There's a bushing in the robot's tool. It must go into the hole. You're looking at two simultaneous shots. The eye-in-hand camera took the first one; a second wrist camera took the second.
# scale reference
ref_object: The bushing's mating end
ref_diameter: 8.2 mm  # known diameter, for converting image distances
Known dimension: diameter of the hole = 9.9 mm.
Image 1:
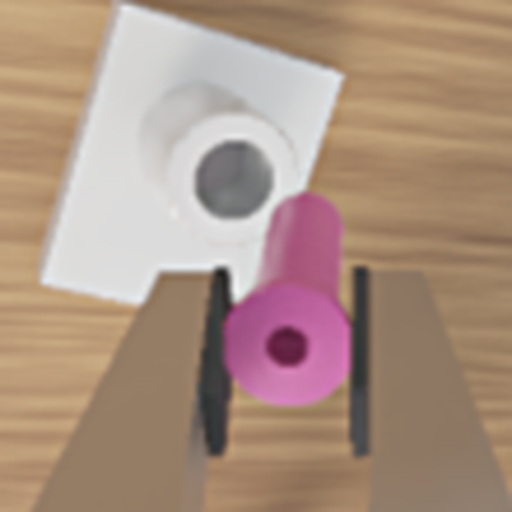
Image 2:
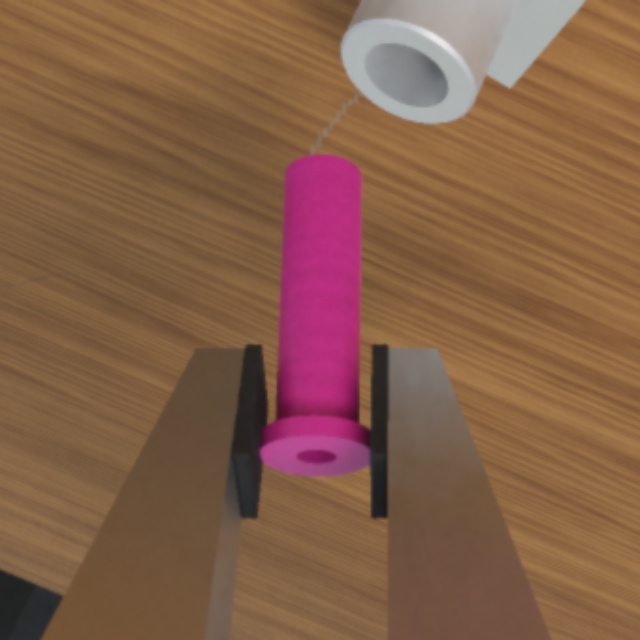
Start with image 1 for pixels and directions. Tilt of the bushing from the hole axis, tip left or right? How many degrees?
right, 21°
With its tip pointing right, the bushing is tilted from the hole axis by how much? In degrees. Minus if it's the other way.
21
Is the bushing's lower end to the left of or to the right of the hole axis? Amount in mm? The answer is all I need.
right, 3 mm
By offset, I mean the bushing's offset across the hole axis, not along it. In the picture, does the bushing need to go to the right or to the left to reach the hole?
It needs to go to the left.
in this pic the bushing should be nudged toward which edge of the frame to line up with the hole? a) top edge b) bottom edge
a
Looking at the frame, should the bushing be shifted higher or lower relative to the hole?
Higher
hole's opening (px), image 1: [234, 180]
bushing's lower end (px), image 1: [305, 228]
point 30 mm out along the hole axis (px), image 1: [318, 265]
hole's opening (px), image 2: [406, 76]
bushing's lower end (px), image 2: [323, 177]
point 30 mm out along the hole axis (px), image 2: [301, 300]
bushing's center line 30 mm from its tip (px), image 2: [316, 442]
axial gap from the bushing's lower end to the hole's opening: 16 mm
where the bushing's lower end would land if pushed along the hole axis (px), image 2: [378, 61]
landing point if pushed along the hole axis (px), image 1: [261, 186]
